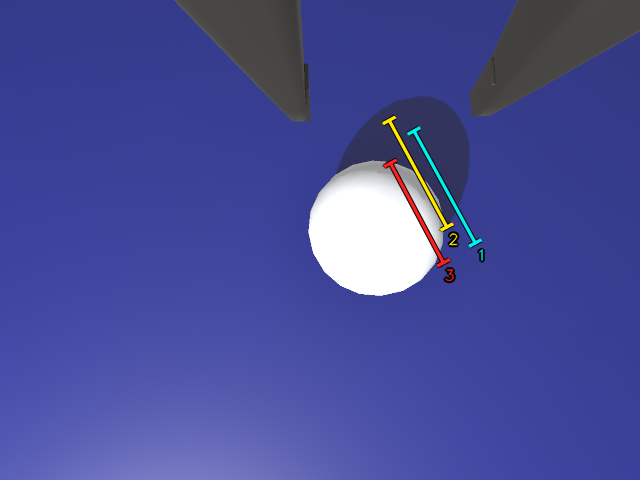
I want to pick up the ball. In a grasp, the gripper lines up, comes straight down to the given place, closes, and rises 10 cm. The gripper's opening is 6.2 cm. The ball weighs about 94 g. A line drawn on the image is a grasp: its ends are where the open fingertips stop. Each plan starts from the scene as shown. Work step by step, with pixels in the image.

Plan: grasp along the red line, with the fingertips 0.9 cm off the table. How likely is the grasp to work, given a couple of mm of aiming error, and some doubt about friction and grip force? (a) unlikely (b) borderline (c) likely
Open fingertips: (390, 163) and (443, 262)
Way in: clear.
The fingers overlap it by 4.8 cm from their tips.
They only catch its edge, so the first finger pushes it aside.
Answer: a

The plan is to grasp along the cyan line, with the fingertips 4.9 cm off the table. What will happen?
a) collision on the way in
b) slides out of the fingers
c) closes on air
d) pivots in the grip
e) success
Open fingertips: (413, 130) and (475, 242)
Way in: clear.
Between the pads: nothing. They close 0.2 cm to the side of it.
Answer: c
